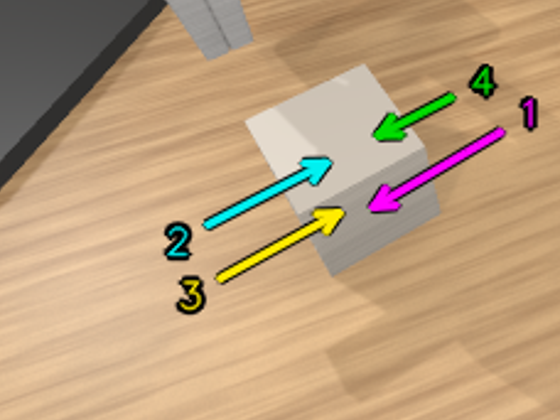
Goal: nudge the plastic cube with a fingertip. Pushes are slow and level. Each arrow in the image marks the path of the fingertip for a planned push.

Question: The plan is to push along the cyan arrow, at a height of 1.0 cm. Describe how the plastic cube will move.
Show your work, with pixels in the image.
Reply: The push goes from [207, 224] to [326, 162].
In the image, it goes mostly right.
The center of mass is at [348, 169]. Projected to the push's height, it's at [354, 185].
The push's line passes above the center of mass.
Pushing right, above the center of mass, turns it clockwise.
Answer: It slides, and turns clockwise by about 20° (seen from above).
